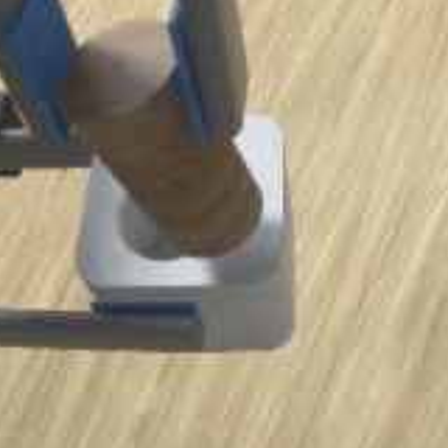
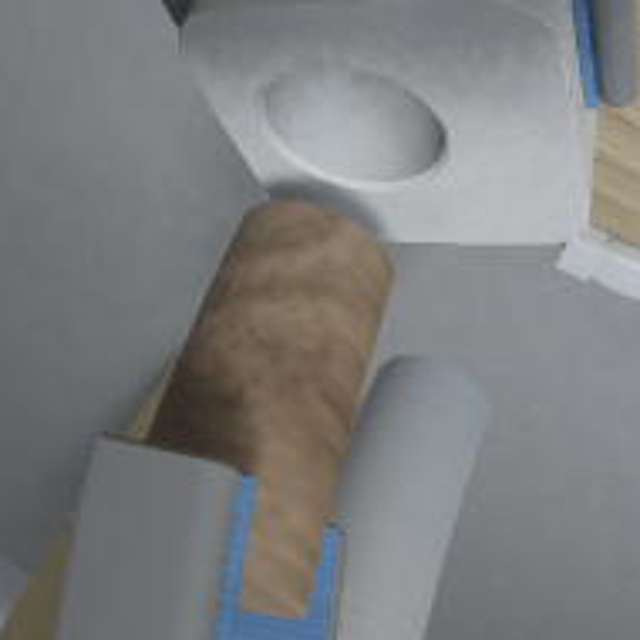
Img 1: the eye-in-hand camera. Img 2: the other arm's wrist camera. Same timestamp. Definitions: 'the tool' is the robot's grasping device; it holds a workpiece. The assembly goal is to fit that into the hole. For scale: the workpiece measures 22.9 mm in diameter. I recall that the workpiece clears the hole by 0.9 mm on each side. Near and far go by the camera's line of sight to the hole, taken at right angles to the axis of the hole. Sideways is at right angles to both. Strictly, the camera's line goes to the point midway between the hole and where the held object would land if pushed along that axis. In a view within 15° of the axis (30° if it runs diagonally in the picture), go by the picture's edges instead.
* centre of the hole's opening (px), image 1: [168, 213]
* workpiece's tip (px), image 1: [212, 211]
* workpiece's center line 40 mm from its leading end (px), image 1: [130, 91]
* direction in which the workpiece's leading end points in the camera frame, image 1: [0.20, 0.56, 0.80]
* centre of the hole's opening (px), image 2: [350, 133]
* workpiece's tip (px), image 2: [314, 259]
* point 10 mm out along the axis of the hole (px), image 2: [332, 198]
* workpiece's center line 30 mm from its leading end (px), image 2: [244, 453]
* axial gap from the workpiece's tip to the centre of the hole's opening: 11.5 mm
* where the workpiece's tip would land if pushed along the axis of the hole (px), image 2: [333, 189]
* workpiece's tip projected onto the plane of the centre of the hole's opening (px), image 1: [220, 238]
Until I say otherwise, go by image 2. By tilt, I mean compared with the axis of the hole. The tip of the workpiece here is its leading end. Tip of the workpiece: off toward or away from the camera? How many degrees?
Away, 10°
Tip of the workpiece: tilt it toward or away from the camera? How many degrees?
Toward, 10°
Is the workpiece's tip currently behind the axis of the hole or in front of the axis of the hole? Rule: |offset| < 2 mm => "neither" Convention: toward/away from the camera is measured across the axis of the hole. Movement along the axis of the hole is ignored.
behind
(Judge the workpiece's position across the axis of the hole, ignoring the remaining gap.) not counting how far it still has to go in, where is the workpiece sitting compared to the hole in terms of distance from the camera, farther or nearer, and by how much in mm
farther, 14.9 mm
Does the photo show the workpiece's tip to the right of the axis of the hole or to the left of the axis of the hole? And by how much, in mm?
left, 0.1 mm
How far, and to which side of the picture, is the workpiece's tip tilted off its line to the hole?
6° to the right
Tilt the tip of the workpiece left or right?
Left
